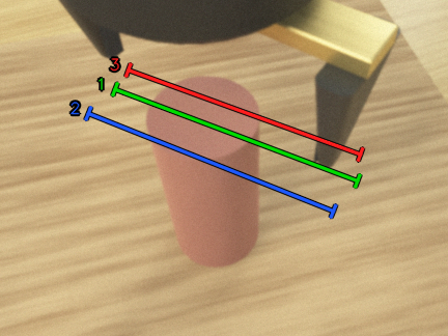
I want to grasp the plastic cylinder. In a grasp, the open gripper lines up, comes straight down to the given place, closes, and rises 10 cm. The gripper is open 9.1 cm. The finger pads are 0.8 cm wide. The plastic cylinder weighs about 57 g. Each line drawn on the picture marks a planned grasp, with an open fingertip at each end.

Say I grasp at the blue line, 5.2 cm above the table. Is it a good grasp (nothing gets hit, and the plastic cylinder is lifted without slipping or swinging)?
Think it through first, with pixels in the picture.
Open fingertips: (88, 113) and (333, 211)
Way in: clear.
The fingers overlap it by 1.7 cm from their tips.
Width at the pads: 3.3 cm
Once gripped, the pads press on it head-on.
Weight: about 57 g
Center of mass: (211, 181), 0.4 cm horizontally from the middle of where it's gripped
The pads can hold that.
Answer: Yes
